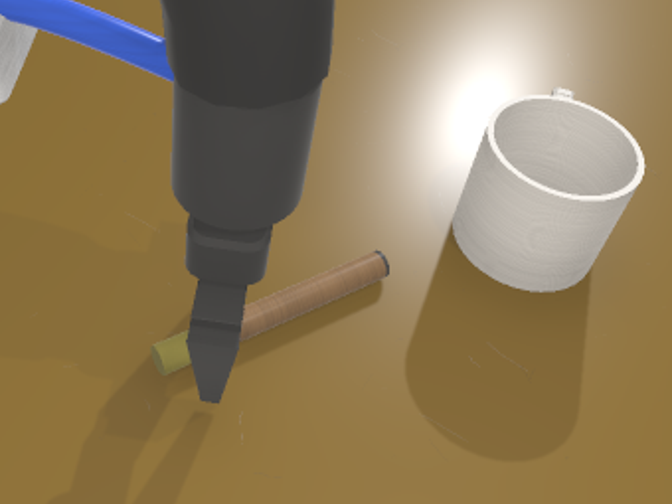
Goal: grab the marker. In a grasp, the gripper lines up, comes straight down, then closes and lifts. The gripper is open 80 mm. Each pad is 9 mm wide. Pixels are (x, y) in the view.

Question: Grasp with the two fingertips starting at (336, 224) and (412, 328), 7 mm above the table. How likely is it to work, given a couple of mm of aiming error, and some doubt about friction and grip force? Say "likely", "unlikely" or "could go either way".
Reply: likely
